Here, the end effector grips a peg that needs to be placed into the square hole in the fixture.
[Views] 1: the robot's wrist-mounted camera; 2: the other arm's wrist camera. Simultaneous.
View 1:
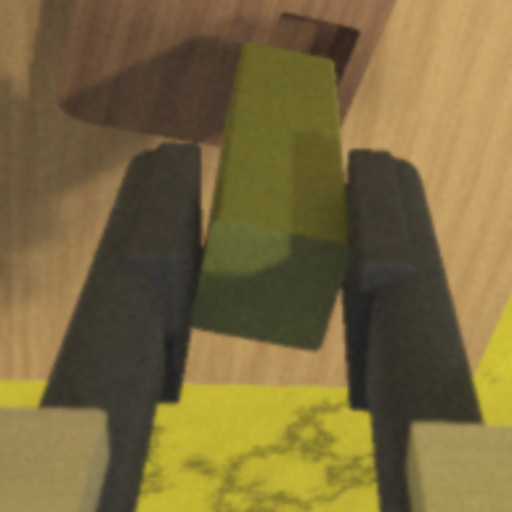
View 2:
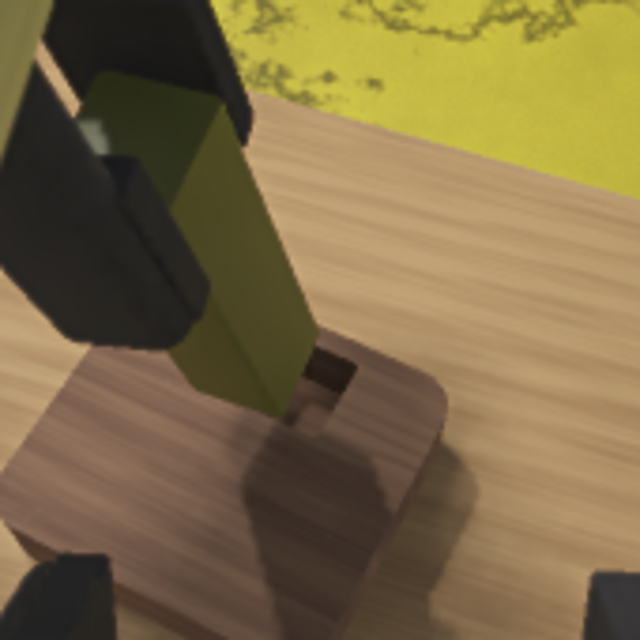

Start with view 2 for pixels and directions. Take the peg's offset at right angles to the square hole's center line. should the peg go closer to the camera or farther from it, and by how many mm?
farther from the camera, 7.9 mm
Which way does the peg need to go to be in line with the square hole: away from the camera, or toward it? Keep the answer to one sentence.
It needs to go away from the camera.
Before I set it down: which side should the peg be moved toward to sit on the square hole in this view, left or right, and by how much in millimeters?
Right, 8.7 millimeters
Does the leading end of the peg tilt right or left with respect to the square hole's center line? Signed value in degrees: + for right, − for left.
+12
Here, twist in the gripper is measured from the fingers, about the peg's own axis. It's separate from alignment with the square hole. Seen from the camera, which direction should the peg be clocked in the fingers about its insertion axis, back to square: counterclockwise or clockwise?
counterclockwise
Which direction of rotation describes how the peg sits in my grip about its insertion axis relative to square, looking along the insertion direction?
Clockwise
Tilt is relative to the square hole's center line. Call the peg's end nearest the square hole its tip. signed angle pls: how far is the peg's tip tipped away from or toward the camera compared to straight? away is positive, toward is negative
+3°
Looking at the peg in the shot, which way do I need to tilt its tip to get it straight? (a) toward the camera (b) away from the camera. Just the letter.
a
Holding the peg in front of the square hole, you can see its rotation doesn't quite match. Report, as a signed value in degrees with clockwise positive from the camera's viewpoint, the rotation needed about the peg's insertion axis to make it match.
+4 degrees
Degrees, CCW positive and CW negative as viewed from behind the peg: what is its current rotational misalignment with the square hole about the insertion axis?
4°
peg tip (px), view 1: (279, 92)
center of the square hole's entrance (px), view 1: (308, 55)
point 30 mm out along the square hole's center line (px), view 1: (322, 125)
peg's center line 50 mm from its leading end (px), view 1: (273, 208)
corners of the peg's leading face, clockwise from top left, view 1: (243, 40), (335, 60), (313, 141), (225, 123)
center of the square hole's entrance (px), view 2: (296, 382)
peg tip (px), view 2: (256, 359)
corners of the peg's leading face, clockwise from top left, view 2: (231, 302), (322, 329), (282, 419), (191, 389)
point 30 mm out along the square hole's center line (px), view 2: (294, 312)
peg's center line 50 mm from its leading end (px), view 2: (180, 228)
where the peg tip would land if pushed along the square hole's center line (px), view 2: (261, 414)
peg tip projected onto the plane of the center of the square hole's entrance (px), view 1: (270, 36)
